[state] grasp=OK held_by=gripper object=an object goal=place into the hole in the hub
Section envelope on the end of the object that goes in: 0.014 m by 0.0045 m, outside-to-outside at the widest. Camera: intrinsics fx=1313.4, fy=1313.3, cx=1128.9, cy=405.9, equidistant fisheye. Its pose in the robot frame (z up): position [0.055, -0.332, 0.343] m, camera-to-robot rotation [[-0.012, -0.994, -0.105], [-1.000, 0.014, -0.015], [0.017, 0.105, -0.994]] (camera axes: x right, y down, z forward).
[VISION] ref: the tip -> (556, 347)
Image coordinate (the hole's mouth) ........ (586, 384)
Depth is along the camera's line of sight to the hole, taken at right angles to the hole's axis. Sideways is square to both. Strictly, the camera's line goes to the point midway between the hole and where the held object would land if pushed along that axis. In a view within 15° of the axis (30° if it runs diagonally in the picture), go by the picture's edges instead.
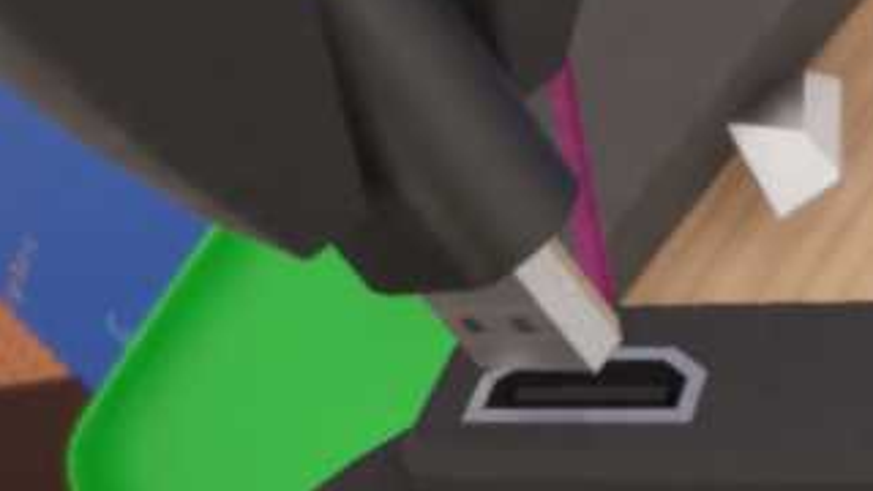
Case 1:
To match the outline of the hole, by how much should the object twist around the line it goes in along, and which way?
Anticlockwise, 25°.

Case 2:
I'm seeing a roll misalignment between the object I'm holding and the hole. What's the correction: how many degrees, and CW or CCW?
25° CCW

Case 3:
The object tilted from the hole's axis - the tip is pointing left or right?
right

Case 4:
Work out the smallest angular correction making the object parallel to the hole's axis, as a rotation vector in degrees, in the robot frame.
[13, 0, -17]

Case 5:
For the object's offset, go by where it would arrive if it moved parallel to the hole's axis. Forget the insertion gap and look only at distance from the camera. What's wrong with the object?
Too close to the camera.

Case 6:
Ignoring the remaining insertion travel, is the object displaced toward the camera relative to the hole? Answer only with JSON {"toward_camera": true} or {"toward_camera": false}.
{"toward_camera": true}

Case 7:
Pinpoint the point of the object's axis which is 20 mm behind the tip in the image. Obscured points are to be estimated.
(366, 104)

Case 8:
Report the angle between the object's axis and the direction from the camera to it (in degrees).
67 deg

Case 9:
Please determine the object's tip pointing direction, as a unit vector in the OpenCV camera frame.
[0.37, 0.68, 0.64]

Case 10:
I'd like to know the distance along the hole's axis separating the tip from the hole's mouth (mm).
5 mm

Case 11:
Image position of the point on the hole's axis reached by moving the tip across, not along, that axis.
(567, 327)

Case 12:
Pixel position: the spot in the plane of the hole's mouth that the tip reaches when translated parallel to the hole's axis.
(577, 403)
